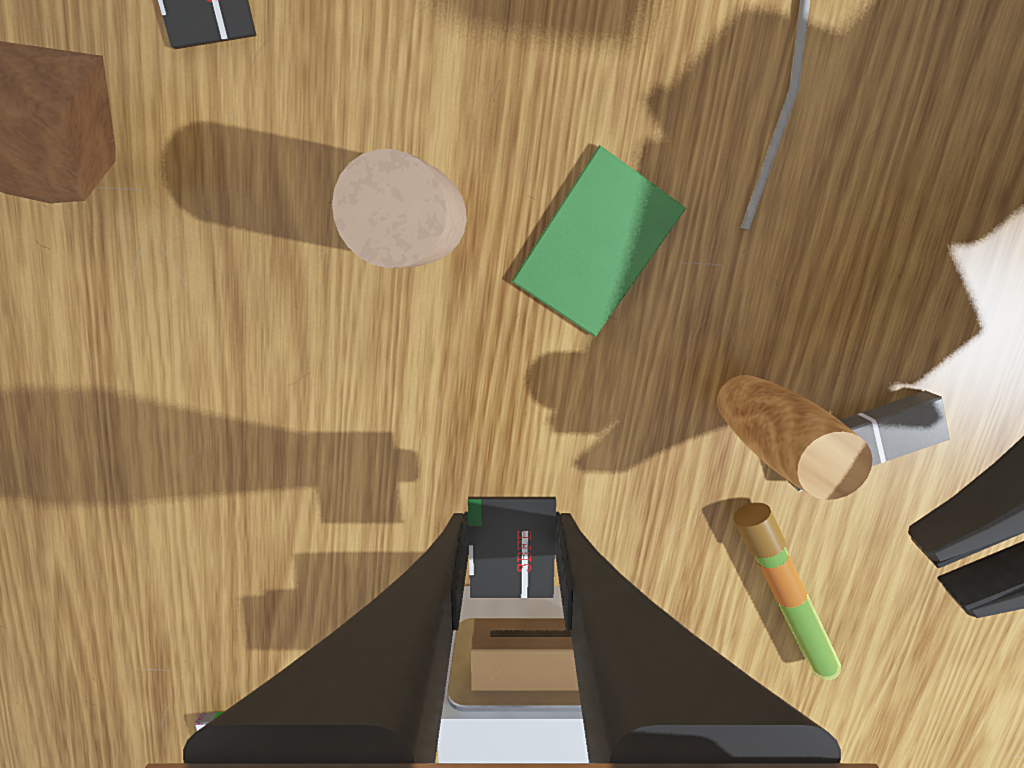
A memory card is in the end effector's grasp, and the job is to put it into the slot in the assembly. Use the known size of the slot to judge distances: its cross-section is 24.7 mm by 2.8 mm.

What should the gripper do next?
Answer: Move the memory card 6.2 mm right and 2.4 mm closer to the camera. Then slide it straight in.
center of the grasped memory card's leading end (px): (511, 596)
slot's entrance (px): (533, 633)
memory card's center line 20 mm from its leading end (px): (512, 536)
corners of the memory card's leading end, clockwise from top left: (470, 593), (553, 593), (553, 598), (470, 598)
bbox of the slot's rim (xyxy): [490, 629, 576, 636]
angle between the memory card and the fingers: 87°
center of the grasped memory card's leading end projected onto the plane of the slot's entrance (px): (511, 627)
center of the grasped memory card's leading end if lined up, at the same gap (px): (533, 602)
